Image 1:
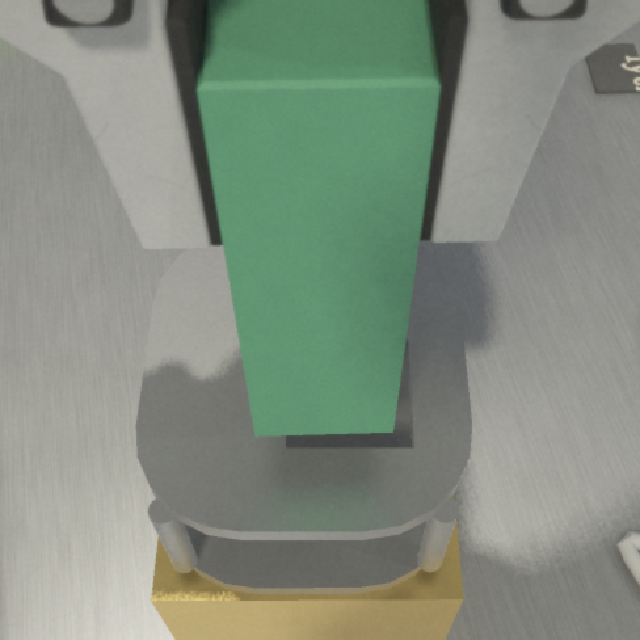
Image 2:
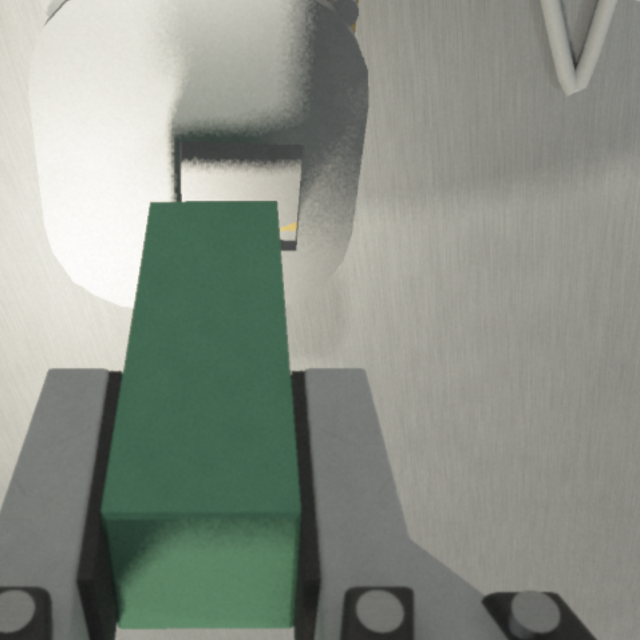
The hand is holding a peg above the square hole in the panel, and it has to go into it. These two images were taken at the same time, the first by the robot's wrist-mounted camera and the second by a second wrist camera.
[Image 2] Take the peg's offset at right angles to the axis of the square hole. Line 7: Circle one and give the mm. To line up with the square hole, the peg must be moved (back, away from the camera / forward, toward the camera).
Forward, toward the camera, 4 mm
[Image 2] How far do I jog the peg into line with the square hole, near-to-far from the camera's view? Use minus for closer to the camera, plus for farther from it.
-4 mm
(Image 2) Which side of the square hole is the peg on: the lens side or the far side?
the far side
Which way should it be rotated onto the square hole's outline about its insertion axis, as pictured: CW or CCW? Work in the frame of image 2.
CW
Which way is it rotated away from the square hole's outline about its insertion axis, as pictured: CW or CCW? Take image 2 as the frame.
CCW
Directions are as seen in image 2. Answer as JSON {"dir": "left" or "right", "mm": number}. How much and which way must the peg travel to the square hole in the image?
{"dir": "right", "mm": 5}
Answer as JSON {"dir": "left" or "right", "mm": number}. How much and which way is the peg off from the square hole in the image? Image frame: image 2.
{"dir": "left", "mm": 5}
